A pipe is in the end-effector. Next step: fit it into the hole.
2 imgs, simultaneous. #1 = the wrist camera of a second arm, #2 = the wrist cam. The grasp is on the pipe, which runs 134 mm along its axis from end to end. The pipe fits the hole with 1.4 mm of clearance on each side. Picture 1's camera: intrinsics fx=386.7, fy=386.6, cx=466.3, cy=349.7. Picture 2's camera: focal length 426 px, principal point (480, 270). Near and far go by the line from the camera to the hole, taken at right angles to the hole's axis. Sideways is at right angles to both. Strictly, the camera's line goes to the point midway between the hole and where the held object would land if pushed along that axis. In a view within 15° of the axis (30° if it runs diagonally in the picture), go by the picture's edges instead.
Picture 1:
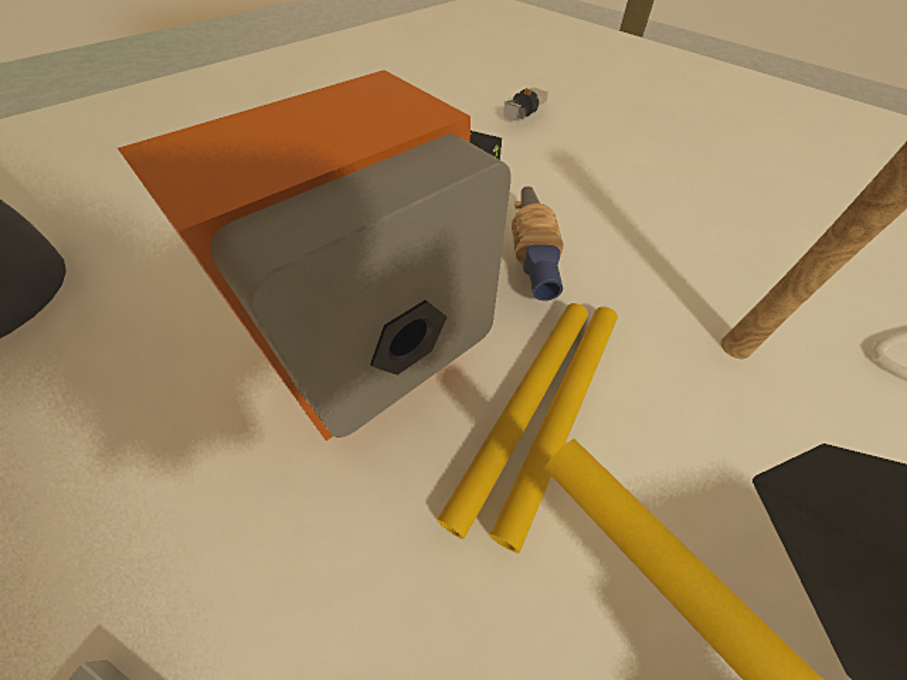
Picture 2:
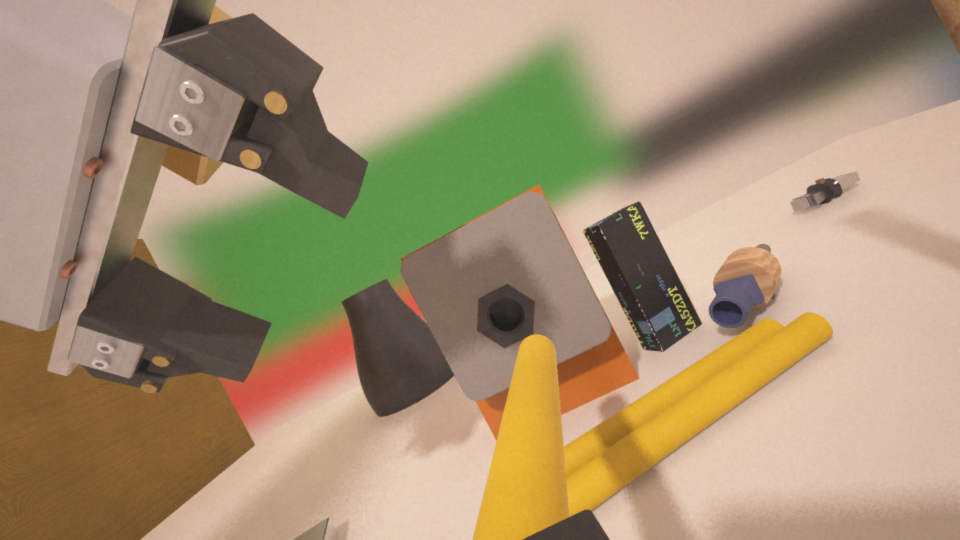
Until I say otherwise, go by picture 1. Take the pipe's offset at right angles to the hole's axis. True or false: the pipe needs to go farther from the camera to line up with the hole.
False
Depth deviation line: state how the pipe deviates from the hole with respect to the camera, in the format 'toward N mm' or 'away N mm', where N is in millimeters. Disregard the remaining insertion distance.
away 10.8 mm
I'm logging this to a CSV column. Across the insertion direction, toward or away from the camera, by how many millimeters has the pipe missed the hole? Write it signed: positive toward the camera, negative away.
-10.8
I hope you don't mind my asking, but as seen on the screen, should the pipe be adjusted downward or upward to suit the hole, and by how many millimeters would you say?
Downward, 6.9 mm
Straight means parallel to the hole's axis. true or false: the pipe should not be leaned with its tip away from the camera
true
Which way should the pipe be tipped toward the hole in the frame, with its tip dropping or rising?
dropping
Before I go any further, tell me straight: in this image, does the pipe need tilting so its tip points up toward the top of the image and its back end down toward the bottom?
No
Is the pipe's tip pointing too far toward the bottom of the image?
No
